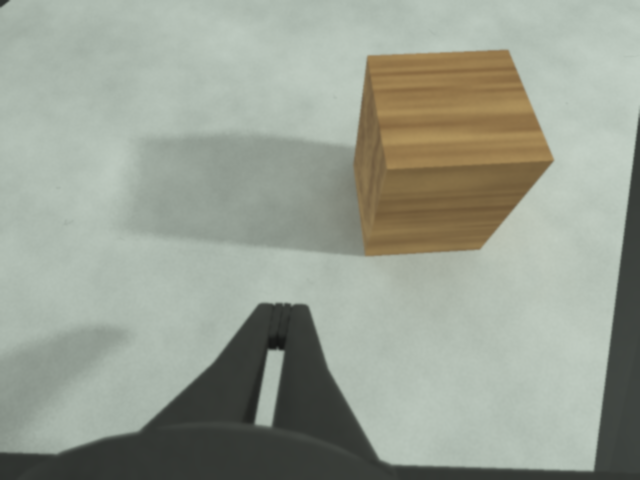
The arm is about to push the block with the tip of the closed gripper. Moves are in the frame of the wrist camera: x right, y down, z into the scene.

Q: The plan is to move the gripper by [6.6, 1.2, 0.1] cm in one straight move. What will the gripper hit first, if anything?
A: Nothing

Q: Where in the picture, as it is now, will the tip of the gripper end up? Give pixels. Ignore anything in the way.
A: [533, 354]
